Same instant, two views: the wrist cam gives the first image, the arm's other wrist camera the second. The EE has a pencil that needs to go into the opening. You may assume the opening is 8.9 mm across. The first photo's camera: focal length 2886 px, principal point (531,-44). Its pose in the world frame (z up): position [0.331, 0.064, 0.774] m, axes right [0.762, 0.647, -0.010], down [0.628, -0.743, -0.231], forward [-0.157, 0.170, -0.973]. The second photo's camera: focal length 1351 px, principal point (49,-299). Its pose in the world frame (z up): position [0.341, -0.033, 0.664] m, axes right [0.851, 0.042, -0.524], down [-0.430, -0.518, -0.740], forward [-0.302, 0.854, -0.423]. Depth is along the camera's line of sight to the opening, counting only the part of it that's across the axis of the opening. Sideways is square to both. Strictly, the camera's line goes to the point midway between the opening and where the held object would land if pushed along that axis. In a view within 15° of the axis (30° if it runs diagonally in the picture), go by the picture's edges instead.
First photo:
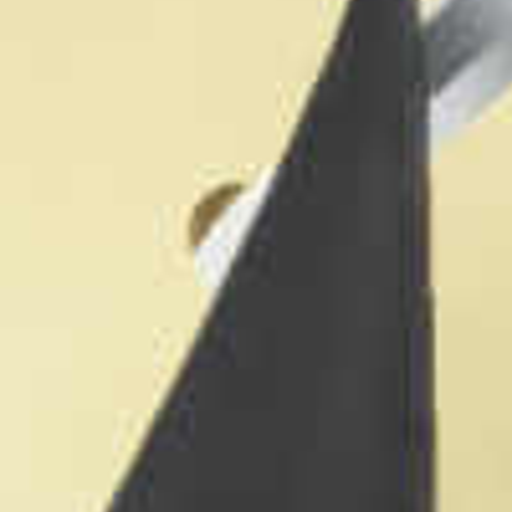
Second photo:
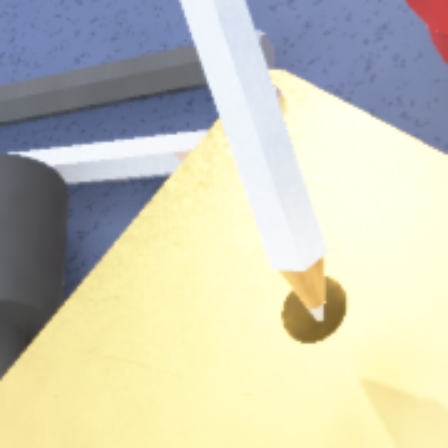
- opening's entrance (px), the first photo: (237,232)
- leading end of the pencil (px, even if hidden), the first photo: (213,286)
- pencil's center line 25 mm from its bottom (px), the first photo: (284,219)
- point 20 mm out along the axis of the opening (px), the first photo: (210,198)
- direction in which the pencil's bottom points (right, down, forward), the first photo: [-0.32, 0.31, 0.89]
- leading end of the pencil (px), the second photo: (320,318)
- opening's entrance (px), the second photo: (314,308)
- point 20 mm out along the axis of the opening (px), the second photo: (239,215)
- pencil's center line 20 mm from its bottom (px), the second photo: (272,175)
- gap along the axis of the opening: 4.8 mm
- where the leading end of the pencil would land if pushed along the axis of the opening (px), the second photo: (337,340)
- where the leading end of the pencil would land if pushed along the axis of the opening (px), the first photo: (220,292)
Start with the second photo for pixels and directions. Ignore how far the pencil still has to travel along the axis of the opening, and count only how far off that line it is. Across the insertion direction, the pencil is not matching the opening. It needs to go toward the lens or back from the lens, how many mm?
Back from the lens, 5.6 mm.
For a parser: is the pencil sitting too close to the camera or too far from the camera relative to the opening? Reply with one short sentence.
It is too close to the camera.
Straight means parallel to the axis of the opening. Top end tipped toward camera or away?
away
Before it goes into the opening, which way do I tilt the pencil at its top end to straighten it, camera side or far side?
Camera side
